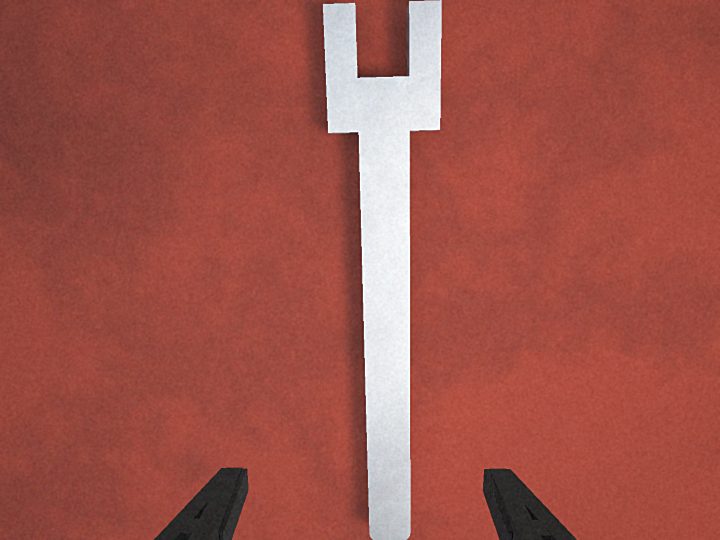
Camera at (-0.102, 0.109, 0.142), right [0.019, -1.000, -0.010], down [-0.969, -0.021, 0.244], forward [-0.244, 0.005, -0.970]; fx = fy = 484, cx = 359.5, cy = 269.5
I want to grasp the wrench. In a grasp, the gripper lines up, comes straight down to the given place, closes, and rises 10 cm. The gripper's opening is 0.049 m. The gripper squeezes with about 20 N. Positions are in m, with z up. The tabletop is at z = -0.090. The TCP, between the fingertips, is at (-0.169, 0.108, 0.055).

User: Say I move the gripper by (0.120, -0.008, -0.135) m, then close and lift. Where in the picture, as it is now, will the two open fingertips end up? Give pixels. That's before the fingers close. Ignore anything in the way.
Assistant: (331, 19) and (449, 18)

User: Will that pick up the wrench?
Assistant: No
